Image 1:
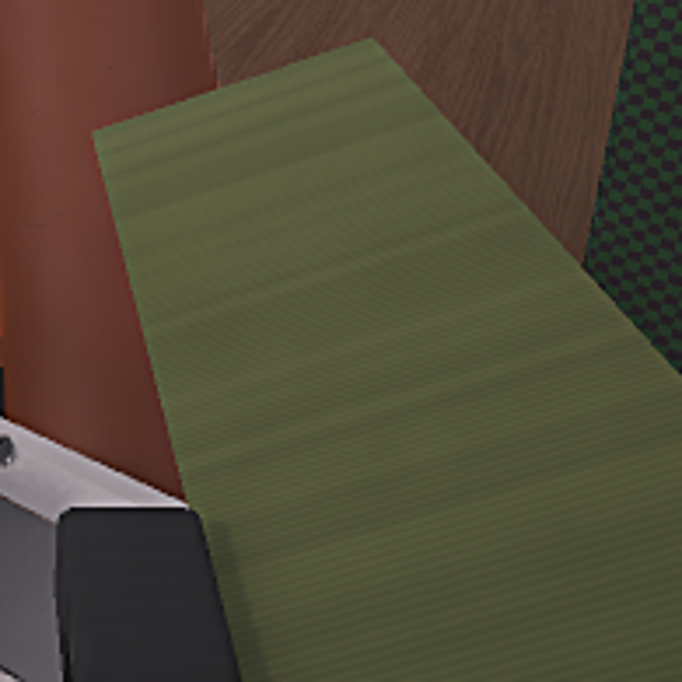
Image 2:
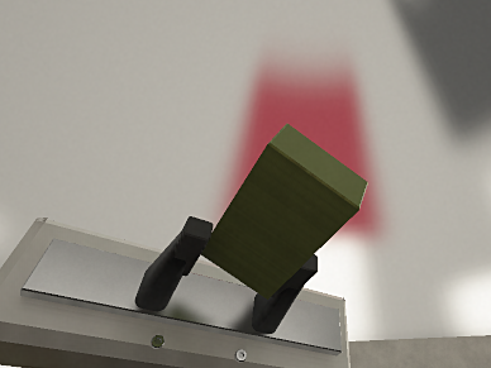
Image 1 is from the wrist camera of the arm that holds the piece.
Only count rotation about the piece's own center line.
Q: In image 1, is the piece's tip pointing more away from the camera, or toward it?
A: Away

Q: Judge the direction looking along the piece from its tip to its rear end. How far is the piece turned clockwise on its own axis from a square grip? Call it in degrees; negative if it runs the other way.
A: 21.0
